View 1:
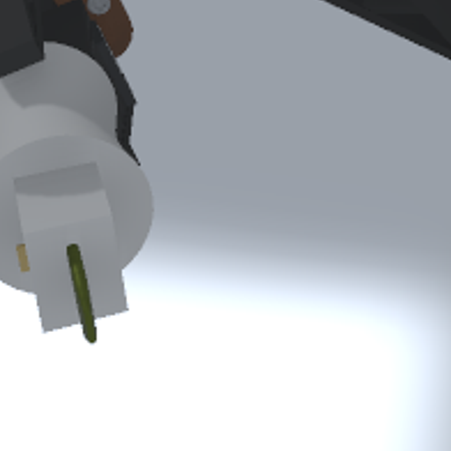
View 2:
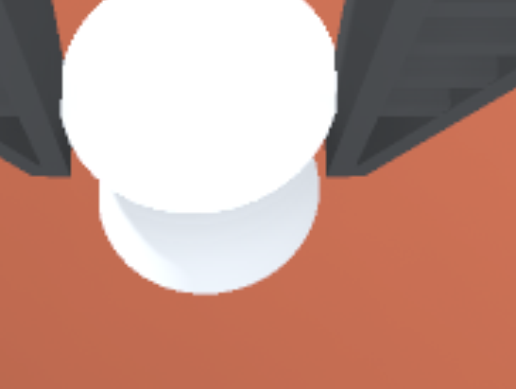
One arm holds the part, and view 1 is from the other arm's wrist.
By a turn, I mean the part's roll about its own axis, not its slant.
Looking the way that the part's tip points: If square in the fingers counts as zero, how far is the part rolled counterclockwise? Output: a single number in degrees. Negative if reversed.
+15
